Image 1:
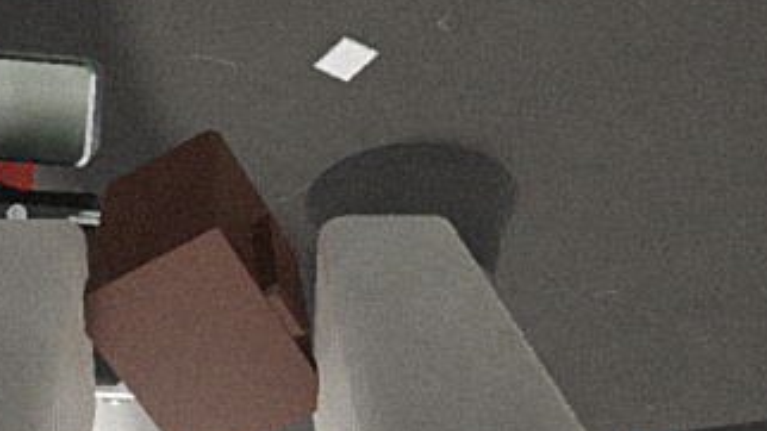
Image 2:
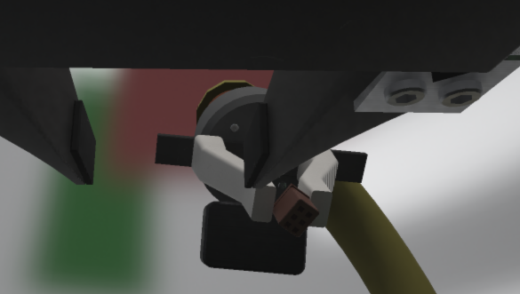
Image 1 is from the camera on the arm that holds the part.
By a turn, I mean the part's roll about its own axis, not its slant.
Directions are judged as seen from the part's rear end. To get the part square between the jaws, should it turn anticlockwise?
No

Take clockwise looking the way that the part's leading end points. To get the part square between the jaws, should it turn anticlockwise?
No
